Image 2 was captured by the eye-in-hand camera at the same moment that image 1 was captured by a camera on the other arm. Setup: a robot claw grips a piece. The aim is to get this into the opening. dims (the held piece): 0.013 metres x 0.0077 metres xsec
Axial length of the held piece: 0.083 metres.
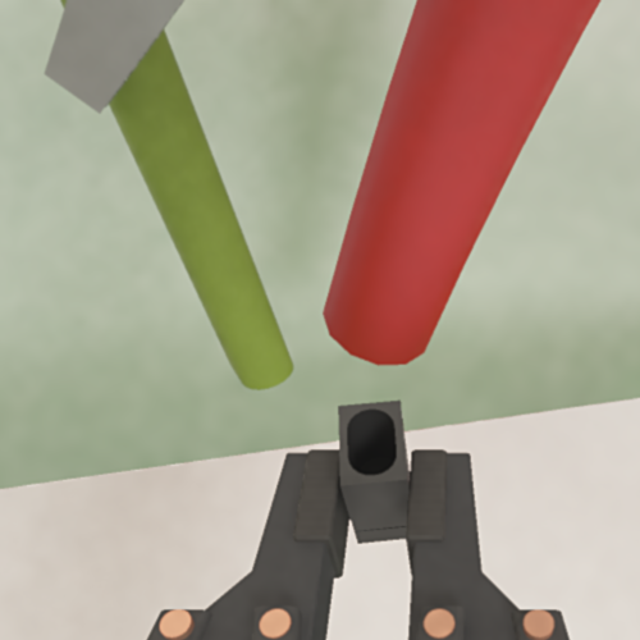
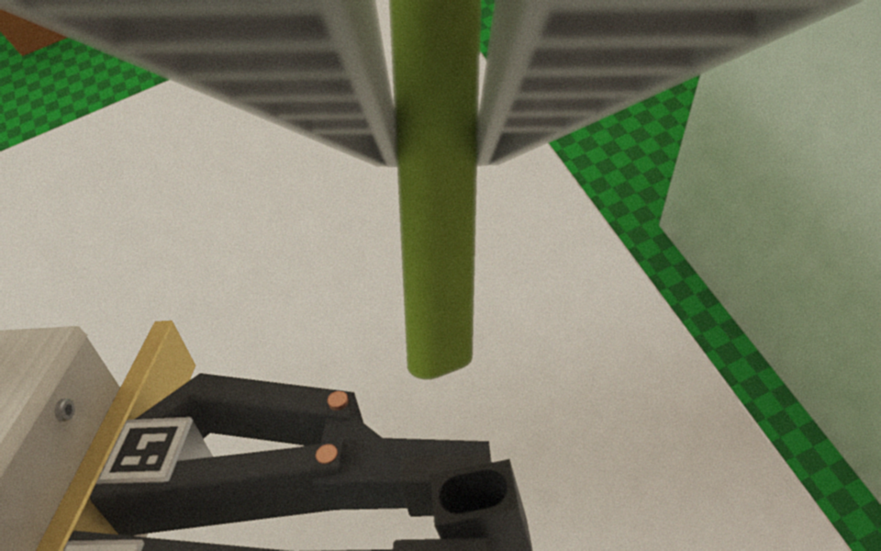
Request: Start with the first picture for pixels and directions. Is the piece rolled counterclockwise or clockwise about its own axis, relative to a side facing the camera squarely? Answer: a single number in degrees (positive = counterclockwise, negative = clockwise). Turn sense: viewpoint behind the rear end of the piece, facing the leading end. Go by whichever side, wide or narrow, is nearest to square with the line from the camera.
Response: 6.3

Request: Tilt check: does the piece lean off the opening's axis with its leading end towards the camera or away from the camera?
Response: Towards

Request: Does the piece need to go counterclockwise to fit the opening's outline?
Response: No

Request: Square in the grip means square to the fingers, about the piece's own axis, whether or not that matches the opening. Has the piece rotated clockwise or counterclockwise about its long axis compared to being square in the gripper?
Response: Counterclockwise
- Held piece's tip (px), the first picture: (260, 362)
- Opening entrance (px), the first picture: (371, 441)
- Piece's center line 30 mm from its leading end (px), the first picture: (174, 159)
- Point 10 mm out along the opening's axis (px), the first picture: (365, 408)
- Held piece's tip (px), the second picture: (440, 360)
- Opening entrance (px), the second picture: (472, 491)
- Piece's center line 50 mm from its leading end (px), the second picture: (436, 100)
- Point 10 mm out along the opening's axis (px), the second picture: (462, 462)
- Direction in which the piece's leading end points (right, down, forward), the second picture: [0.01, 0.83, 0.56]
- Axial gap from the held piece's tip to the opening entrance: 23.7 mm
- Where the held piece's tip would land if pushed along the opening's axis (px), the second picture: (465, 434)
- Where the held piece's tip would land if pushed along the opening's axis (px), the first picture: (293, 448)

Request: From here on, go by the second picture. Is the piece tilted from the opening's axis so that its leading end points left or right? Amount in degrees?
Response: Left, 13.9°

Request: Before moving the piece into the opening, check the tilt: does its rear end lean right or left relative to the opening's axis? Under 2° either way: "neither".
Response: Right
